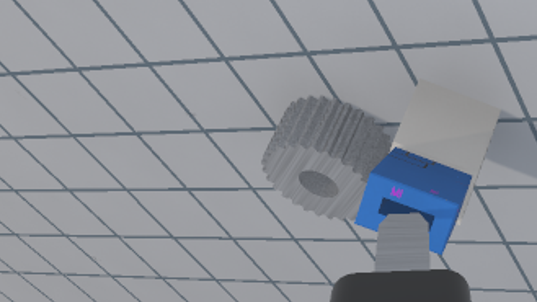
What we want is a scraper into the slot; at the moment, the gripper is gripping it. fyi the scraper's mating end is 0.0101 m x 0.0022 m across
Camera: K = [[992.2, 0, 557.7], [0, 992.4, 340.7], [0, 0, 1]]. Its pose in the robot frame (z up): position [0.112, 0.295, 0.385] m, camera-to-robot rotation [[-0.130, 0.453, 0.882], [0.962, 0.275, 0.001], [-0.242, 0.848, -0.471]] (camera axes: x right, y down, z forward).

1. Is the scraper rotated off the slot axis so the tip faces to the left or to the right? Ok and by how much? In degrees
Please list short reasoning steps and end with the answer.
Tip at (404, 216)
30 mm back along its center line: (402, 269)
If it were straight, that would be at (380, 251)
The difference has a component of 21.0 px to the right
At about 5.39 px/mm, that's 21.0 / 5.39 = 3.9 mm
Its rear end leans asin(3.9 / 30) = 7° that way, so its tip points to the left
Final answer: left, 7 degrees

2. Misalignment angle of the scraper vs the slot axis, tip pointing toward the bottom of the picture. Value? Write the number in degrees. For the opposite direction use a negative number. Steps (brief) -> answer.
Tip at (404, 216)
30 mm back along its center line: (402, 269)
If it were straight, that would be at (380, 251)
The difference has a component of 18.3 px toward the bottom of the picture
At about 5.23 px/mm, that's 18.3 / 5.23 = 3.5 mm
Its rear end leans asin(3.5 / 30) = 7° that way, so its tip points toward the top of the picture
Final answer: -7

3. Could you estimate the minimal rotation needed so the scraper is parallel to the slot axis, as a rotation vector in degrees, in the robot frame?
[6, -5, 6]

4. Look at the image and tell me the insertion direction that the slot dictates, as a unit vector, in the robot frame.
[0.68, -0.09, -0.73]

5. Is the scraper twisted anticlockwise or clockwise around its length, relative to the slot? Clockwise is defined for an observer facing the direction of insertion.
anticlockwise

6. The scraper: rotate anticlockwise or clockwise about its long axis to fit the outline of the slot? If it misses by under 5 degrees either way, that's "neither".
clockwise

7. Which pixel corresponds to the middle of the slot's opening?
(406, 214)

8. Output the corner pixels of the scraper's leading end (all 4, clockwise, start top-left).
(388, 214), (419, 213), (419, 217), (389, 219)

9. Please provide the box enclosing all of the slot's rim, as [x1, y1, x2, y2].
[377, 197, 435, 232]

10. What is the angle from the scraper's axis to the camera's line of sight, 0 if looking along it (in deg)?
19 degrees

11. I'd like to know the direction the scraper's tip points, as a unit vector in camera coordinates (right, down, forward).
[-0.13, -0.44, 0.89]

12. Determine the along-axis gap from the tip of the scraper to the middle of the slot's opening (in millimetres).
0.6 mm

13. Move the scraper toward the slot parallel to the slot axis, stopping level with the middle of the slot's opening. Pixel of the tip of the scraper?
(404, 215)
